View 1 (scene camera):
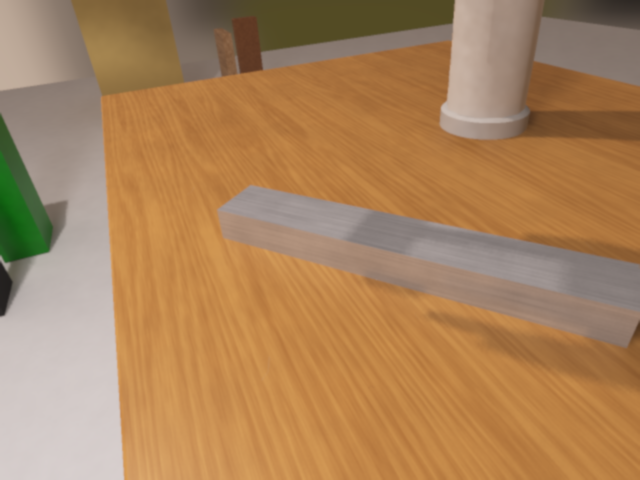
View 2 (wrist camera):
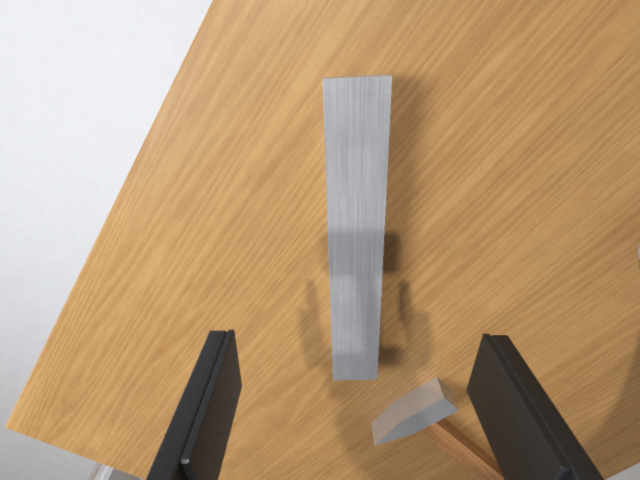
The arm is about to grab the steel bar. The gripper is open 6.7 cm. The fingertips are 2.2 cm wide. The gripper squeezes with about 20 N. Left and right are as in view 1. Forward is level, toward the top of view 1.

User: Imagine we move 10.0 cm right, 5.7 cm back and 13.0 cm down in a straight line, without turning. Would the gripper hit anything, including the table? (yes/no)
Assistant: no
